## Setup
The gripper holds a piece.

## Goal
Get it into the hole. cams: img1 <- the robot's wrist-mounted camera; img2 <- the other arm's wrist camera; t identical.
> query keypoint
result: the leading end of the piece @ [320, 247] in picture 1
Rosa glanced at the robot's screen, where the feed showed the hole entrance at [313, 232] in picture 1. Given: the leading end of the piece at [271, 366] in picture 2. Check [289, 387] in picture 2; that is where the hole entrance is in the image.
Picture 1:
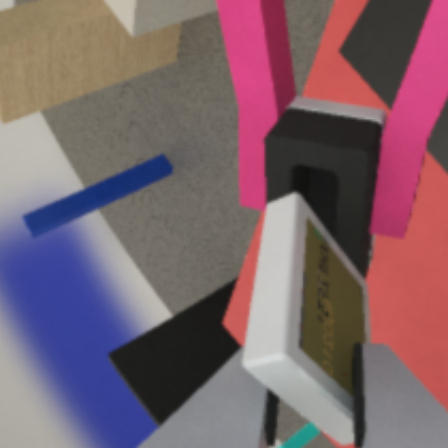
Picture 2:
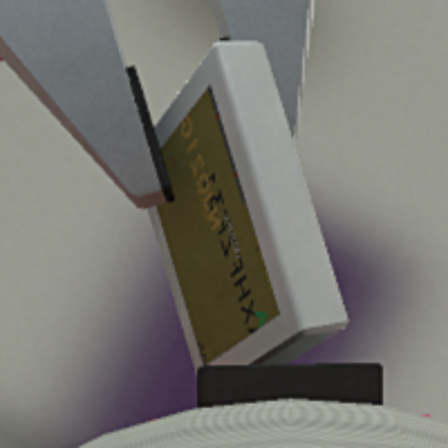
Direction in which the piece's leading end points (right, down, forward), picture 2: [0.29, 0.96, -0.06]
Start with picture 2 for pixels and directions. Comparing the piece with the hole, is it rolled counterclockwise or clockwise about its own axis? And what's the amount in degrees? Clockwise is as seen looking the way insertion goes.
Counterclockwise, 30°
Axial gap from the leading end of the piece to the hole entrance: 0.39 cm
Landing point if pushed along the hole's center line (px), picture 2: [271, 388]
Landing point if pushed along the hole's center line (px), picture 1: [324, 237]
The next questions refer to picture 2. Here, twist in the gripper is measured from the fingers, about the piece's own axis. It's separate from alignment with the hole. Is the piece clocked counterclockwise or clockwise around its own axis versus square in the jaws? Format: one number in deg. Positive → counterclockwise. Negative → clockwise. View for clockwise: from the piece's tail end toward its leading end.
30
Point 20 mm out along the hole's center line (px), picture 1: [287, 282]
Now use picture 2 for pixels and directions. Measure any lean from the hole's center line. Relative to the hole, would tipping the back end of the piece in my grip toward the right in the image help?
Yes
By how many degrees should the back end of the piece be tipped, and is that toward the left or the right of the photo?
16°, toward the right.
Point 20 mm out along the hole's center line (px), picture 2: [288, 272]
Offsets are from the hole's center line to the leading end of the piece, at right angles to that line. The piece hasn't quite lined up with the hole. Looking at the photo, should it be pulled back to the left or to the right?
It should be pulled back to the right.
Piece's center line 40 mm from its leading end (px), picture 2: [205, 150]
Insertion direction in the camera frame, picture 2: [0.01, 1.00, -0.04]
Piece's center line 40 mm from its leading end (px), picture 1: [316, 372]
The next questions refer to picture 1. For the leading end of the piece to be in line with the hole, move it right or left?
Left
